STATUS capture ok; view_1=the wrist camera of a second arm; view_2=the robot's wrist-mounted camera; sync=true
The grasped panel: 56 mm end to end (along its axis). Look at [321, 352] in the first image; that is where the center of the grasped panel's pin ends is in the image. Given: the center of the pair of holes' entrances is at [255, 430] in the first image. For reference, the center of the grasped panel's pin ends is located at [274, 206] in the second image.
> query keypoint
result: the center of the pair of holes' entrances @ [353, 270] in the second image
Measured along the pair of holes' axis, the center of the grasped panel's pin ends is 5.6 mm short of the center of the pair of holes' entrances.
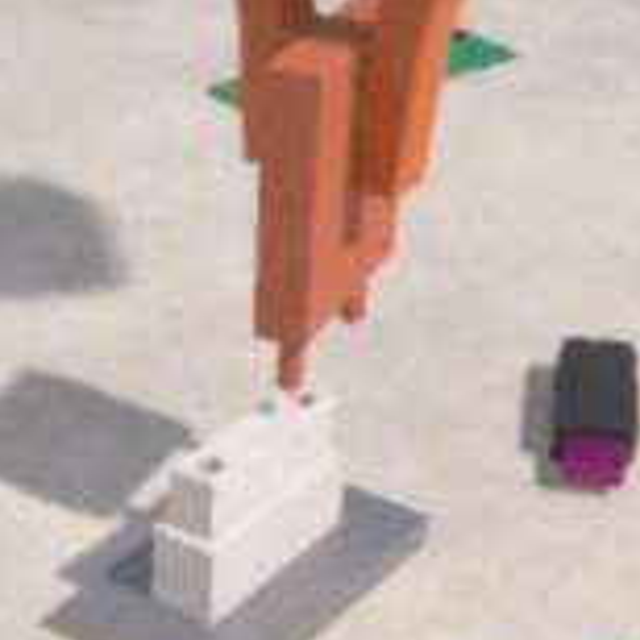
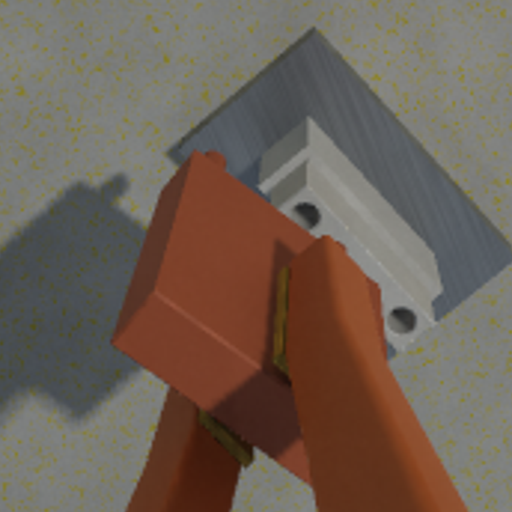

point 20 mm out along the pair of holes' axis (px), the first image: [261, 326]
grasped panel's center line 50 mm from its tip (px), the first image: [341, 68]
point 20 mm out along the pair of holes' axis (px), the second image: [357, 329]
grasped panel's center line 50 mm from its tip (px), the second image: [258, 376]
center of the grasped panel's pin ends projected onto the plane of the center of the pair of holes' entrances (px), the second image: [275, 193]
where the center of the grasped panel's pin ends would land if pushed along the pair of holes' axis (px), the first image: [318, 380]
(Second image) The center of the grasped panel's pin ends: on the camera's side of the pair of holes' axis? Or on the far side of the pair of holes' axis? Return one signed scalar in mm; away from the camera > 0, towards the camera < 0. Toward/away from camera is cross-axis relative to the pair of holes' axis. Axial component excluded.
-15.5
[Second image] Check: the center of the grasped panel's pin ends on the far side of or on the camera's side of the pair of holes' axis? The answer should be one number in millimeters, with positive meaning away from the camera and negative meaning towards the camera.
-15.5
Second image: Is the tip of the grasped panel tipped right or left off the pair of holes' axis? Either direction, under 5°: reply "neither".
neither
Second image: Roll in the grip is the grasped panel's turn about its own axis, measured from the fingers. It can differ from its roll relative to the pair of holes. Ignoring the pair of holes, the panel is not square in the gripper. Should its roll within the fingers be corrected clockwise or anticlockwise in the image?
Clockwise
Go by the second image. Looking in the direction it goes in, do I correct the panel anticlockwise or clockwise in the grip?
clockwise
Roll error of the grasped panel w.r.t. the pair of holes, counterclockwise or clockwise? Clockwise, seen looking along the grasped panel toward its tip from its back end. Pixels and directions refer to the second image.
counterclockwise
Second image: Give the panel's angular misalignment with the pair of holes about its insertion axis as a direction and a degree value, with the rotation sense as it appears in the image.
anticlockwise 11 deg
